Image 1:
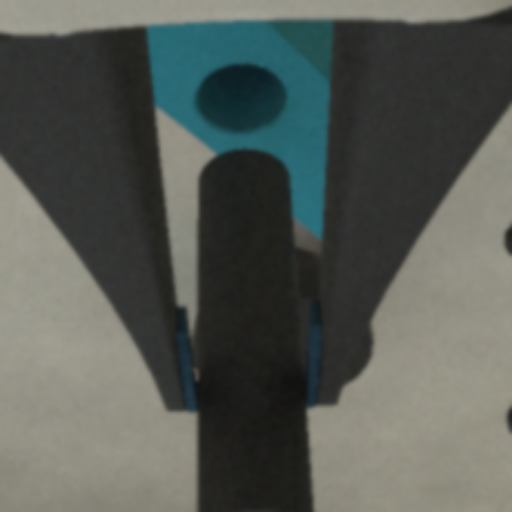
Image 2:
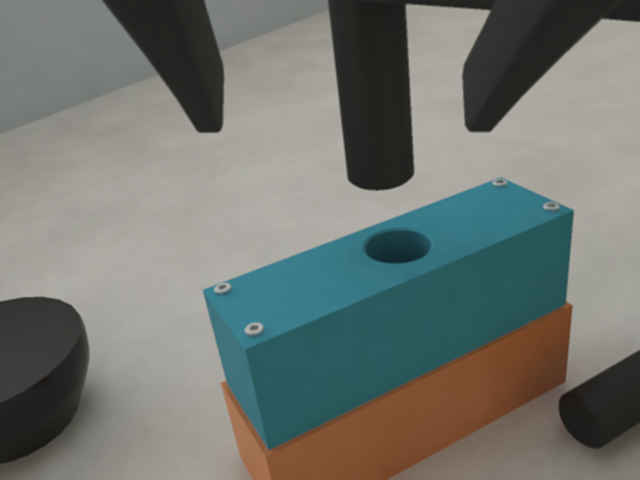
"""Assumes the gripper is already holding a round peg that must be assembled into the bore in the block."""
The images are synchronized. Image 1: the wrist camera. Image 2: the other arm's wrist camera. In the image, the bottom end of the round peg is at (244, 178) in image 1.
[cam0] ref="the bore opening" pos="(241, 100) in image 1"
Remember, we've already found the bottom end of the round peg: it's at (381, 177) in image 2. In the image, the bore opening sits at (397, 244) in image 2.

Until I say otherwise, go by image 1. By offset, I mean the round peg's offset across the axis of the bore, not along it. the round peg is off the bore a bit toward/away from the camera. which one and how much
away, 4 mm
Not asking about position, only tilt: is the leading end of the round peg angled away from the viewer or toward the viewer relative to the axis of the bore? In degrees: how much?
0 degrees
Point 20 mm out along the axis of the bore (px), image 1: (243, 150)
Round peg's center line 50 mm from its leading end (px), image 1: (249, 344)
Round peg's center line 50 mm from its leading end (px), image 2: (368, 20)
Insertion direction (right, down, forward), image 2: [0.12, 0.86, 0.50]
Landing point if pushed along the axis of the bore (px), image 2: (386, 244)
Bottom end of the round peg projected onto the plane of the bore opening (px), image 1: (242, 111)
